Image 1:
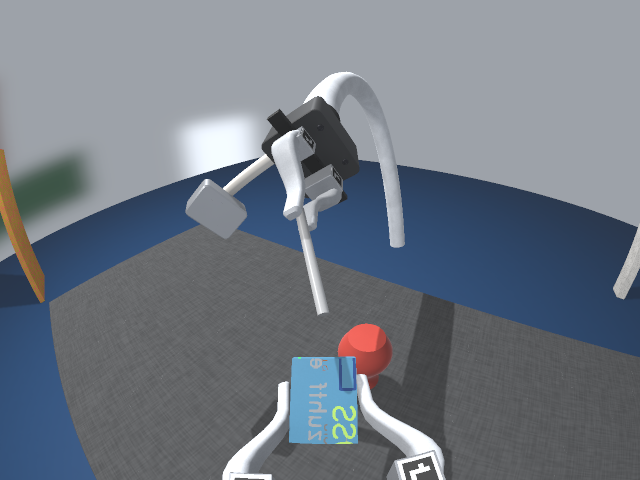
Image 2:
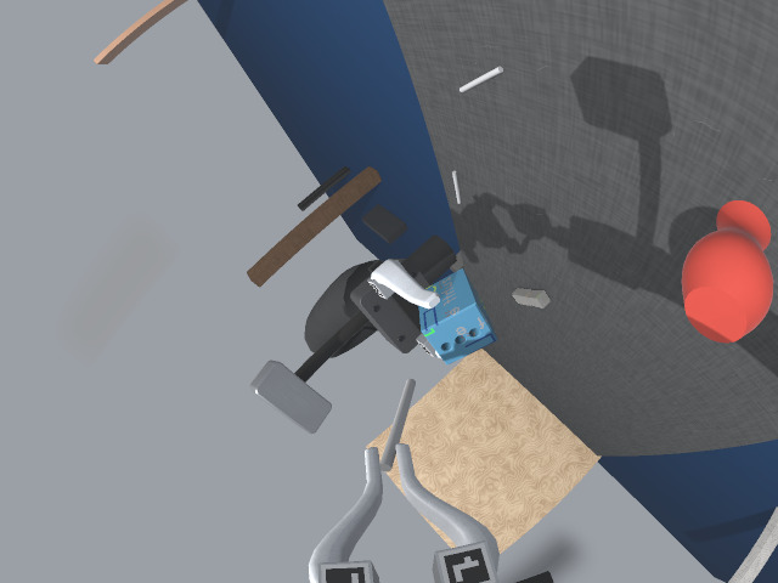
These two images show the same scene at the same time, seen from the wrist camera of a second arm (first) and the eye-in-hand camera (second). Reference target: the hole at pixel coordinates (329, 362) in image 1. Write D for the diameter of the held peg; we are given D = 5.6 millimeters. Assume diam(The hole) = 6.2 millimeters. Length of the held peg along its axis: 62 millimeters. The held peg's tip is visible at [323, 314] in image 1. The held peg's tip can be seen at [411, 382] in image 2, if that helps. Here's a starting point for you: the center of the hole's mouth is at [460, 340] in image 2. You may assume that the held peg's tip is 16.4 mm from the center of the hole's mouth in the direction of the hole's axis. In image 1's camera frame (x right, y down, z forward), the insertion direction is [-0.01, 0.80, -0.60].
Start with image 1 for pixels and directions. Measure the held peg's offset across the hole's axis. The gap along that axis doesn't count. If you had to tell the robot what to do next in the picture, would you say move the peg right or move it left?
I'd say move it right.
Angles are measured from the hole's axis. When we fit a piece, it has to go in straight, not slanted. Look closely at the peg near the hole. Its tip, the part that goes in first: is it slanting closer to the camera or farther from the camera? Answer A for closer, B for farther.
B
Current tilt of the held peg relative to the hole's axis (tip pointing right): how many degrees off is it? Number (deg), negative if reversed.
13.0
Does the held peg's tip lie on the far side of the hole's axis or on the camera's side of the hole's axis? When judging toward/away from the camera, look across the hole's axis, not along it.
camera's side
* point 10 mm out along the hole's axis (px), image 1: [329, 345]
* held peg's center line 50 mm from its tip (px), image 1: [303, 227]
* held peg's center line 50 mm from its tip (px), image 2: [391, 447]
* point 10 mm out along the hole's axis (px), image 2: [463, 351]
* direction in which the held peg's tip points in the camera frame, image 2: [0.23, -0.36, 0.90]
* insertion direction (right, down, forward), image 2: [0.03, -0.49, 0.87]
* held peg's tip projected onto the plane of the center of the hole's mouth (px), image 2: [410, 363]
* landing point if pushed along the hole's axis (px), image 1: [323, 348]
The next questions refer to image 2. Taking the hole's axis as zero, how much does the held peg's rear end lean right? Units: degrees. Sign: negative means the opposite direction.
-9.9
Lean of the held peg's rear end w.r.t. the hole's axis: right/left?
left
